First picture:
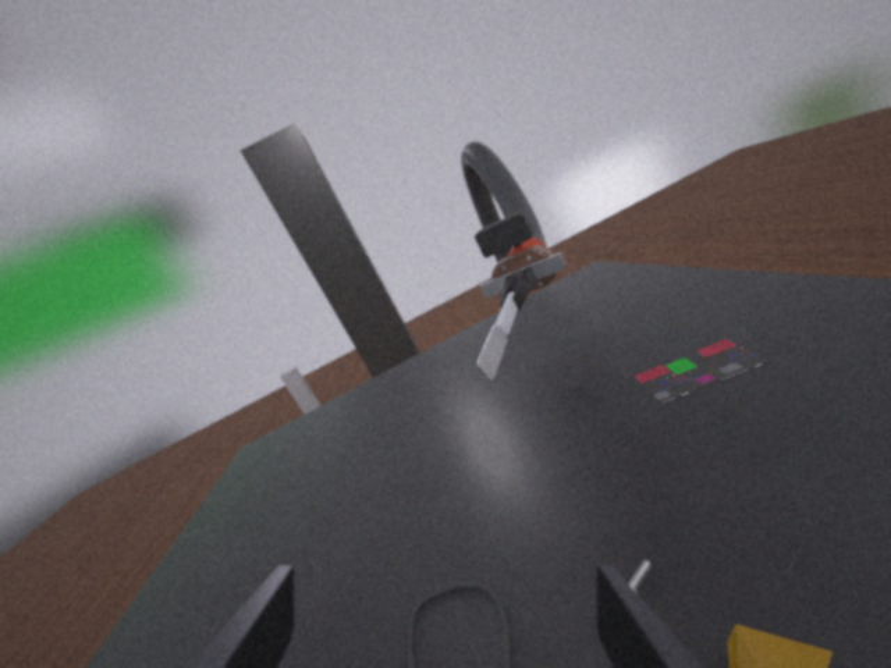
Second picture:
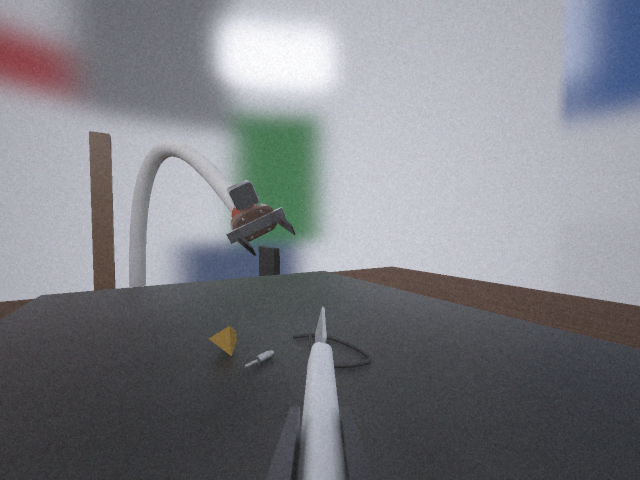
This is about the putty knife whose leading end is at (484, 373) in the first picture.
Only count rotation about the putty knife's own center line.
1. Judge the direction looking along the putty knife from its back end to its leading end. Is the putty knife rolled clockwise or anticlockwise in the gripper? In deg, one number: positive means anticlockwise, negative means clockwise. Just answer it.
-14.4
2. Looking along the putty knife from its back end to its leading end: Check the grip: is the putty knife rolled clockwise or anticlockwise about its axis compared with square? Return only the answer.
clockwise
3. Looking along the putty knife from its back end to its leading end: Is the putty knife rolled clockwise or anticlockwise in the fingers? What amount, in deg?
clockwise, 14.4 deg
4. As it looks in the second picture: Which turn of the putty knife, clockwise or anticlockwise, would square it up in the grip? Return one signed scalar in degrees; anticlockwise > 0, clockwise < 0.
14.4
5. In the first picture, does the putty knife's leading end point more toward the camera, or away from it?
toward
